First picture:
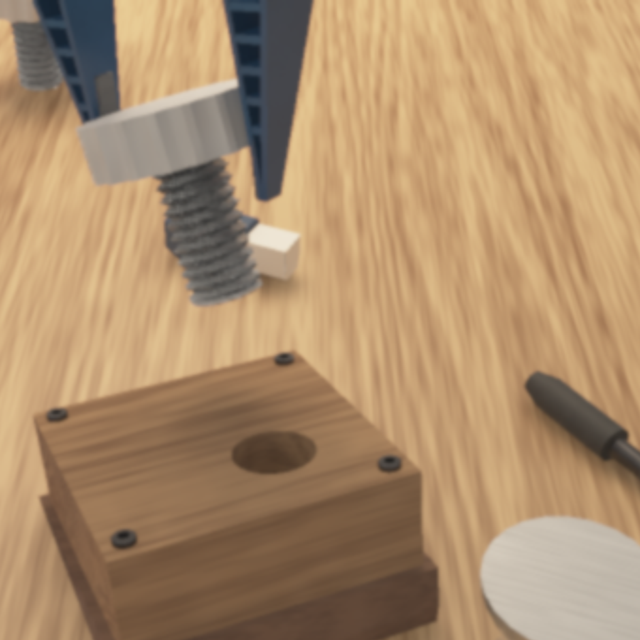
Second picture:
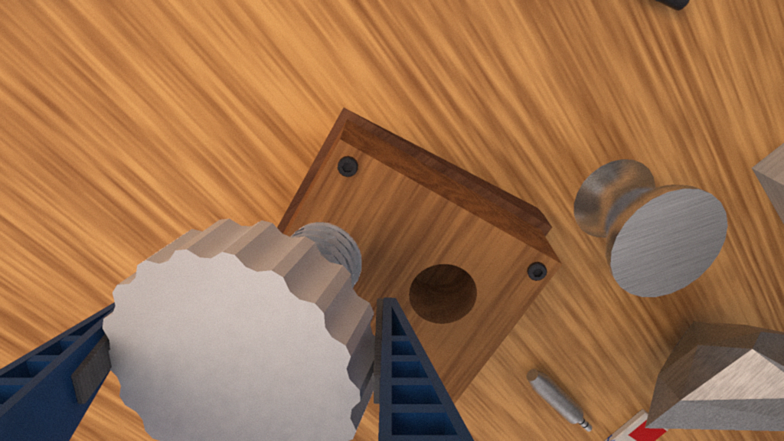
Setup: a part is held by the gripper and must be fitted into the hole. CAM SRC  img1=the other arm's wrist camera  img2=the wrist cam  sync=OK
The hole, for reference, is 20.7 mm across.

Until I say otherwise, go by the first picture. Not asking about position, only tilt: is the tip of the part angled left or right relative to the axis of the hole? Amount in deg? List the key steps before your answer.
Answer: Tip at [226, 294]
30 mm back along its center line: [193, 180]
If it were straight, that would be at [215, 180]
The difference has a component of 21.6 px left
At about 4.04 px/mm, that's 21.6 / 4.04 = 5.3 mm
Its back end leans asin(5.3 / 30) = 10° that way, so its tip points right
Final answer: Right, 10 degrees
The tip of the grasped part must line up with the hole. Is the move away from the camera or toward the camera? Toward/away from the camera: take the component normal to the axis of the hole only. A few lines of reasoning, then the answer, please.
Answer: The first picture: tip at [226, 294], hole at [274, 451]
The second picture: tip at [325, 257], hole at [442, 294]
Let g be the gap along the axis, d the offset away from the first picture's camera, and s the offset to the right in the first picture
s ≈ -7.9 mm
In the first picture it looks 41.6 mm out along the axis: 0.86 g + 0.5 d + 0.01 s = 41.6
In the second picture it looks -13.5 mm out along the axis: 0.49 g - 0.75 d - 0.45 s = -13.5
Solving: g = 25.5 mm, d = 39.4 mm
Final answer: Toward
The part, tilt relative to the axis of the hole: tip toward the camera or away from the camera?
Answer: Toward
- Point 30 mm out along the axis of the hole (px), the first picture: [263, 338]
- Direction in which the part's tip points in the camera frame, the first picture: [0.26, 0.90, 0.36]
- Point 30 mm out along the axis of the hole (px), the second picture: [452, 352]
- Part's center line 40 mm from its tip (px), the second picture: [251, 346]
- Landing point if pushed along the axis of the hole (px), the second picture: [335, 219]
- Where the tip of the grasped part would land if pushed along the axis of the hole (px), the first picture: [236, 381]
